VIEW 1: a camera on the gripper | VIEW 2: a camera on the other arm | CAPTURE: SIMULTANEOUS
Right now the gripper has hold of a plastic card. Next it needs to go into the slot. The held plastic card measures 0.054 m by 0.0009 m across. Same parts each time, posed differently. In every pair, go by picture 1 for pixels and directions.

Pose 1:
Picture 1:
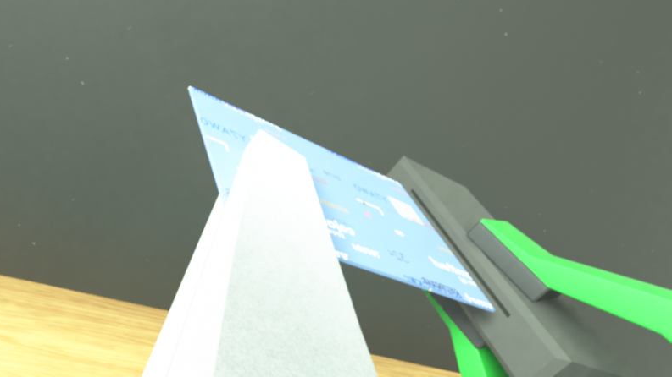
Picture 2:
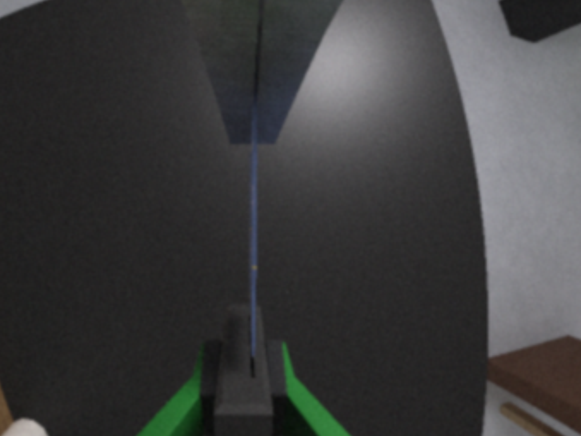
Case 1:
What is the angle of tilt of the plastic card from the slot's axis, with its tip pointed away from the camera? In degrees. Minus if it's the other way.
0.0

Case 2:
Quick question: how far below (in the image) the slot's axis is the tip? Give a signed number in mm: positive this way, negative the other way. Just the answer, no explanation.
0.0

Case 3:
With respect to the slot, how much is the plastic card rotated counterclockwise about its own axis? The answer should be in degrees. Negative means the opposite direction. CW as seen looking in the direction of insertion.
0.0

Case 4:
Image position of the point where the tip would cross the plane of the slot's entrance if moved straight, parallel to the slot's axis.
(453, 244)

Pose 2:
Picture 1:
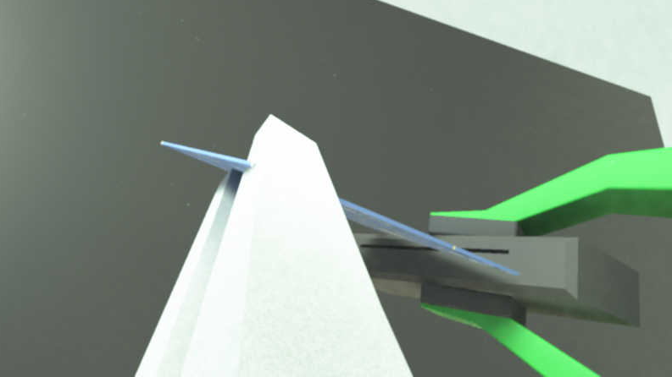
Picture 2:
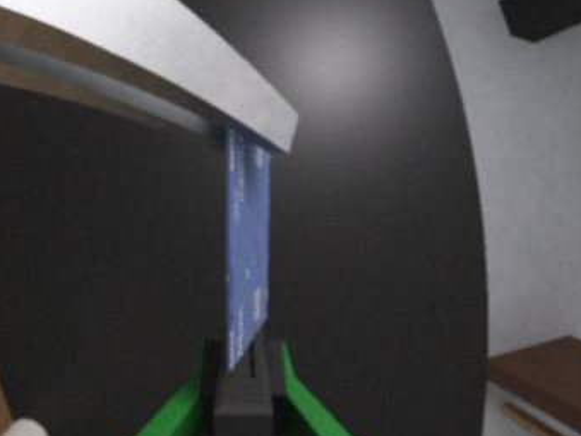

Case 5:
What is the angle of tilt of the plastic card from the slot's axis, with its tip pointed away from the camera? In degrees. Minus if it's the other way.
-3.7

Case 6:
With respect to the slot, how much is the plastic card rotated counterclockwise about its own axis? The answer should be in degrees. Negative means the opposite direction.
-13.9

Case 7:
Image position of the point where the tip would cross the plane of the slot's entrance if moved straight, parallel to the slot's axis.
(443, 250)

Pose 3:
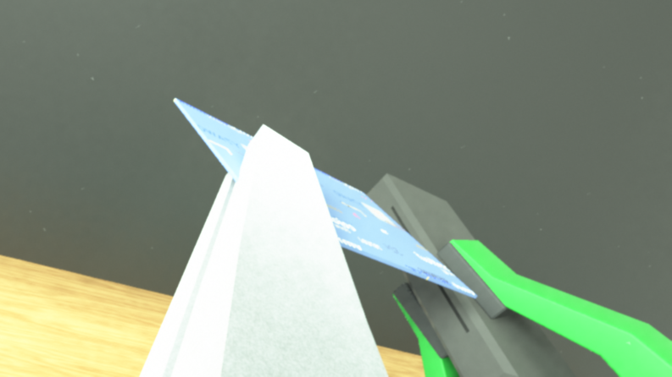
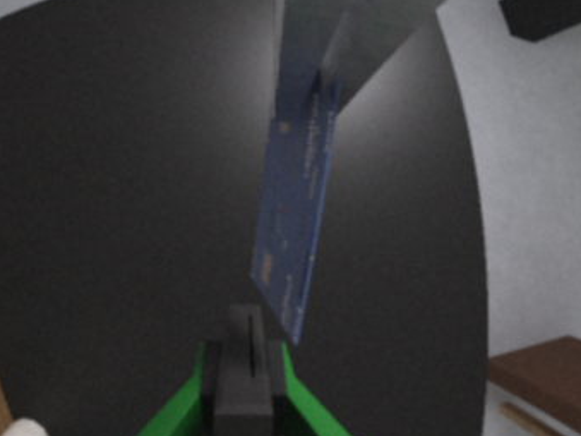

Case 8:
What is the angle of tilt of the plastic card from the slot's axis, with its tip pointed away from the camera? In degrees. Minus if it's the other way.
8.2

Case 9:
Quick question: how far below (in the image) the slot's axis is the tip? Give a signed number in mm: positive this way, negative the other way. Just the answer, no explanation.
-5.5

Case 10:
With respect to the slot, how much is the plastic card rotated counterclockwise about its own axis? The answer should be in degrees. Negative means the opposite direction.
12.9

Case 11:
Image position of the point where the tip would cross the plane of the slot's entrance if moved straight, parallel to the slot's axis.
(439, 249)

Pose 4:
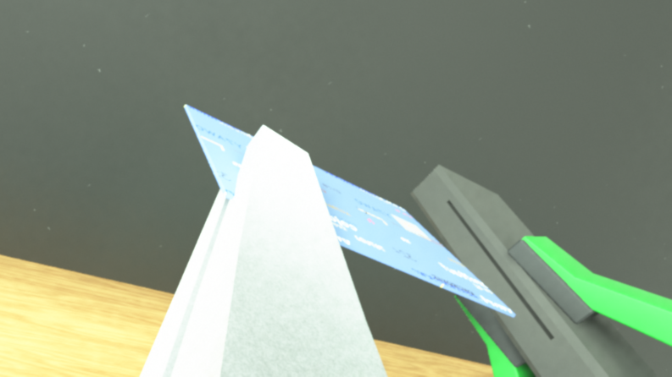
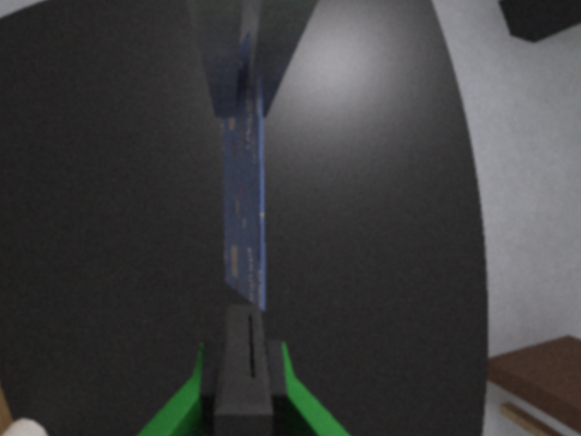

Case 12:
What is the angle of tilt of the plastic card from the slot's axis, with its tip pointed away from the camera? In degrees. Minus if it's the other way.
-5.9

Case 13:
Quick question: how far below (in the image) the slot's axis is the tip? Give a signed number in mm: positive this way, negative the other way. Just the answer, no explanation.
3.1

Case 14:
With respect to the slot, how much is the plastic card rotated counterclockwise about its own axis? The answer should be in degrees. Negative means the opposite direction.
13.3

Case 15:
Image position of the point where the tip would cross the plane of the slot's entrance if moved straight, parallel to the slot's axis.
(485, 268)

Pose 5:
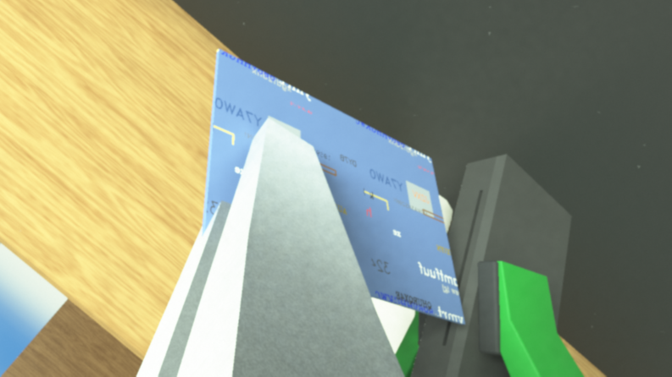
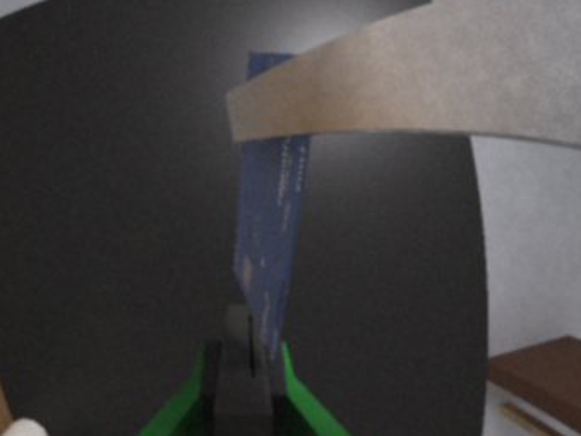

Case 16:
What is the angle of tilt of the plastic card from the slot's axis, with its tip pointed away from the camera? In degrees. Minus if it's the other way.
13.9

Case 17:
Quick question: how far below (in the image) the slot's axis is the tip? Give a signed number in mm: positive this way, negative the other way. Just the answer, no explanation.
-2.8

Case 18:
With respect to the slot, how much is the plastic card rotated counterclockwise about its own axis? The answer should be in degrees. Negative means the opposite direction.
14.5

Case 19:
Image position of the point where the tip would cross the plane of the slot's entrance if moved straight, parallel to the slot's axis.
(467, 252)
